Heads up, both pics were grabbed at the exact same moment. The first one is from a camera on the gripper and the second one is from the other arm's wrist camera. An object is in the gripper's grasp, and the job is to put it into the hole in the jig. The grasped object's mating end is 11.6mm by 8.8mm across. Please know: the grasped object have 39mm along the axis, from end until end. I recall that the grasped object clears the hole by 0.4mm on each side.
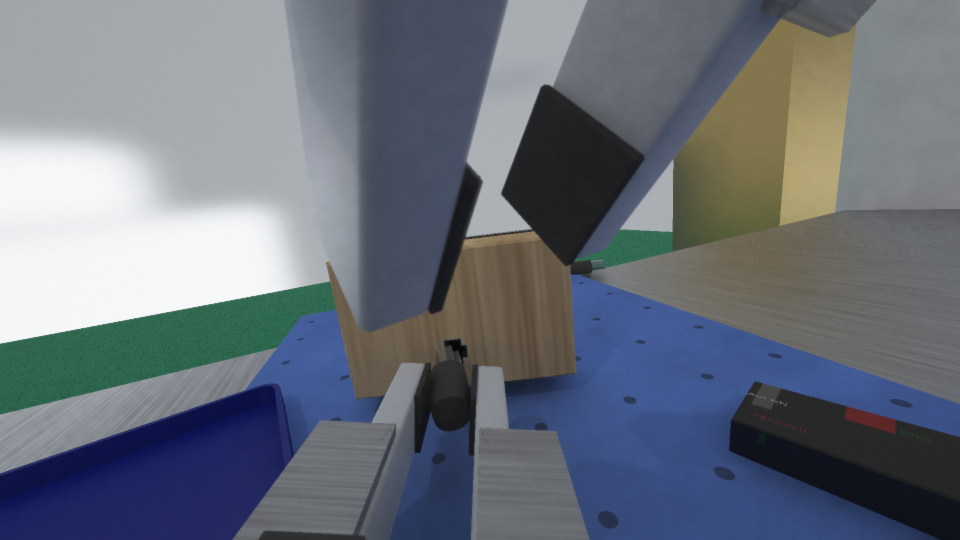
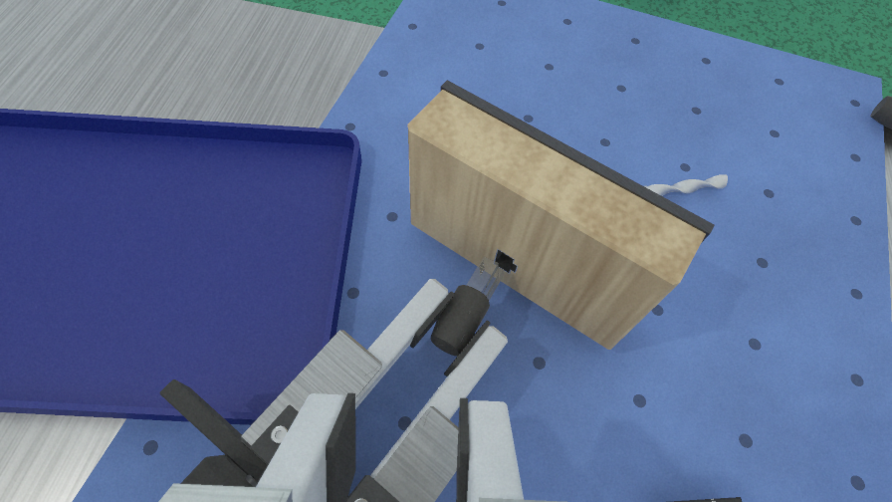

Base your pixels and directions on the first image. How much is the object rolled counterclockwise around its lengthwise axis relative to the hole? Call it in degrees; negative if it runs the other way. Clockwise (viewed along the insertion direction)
+9

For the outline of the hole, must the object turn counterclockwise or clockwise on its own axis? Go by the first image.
clockwise

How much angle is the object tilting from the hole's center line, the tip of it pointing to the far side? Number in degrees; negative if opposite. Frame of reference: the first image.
+1

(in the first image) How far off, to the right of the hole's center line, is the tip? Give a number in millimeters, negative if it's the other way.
-3

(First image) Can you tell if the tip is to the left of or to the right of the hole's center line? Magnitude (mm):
left, 3 mm

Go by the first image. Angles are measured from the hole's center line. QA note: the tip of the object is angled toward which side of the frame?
Left

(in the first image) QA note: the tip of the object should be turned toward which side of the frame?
Right

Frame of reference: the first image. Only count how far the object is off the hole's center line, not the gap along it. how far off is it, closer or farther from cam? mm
farther, 1 mm

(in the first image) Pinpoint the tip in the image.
(447, 359)

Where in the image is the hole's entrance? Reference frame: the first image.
(454, 352)

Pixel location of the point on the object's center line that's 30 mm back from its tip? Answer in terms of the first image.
(450, 398)

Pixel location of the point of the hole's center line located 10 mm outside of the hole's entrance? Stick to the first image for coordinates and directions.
(453, 363)

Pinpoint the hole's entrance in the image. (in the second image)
(503, 261)

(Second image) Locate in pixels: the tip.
(491, 266)

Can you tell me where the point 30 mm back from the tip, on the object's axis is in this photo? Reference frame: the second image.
(455, 327)

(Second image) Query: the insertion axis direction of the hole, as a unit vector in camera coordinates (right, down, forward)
[0.57, -0.71, 0.41]

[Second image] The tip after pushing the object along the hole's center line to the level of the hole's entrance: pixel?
(497, 258)

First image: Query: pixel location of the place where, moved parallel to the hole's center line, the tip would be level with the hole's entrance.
(448, 354)
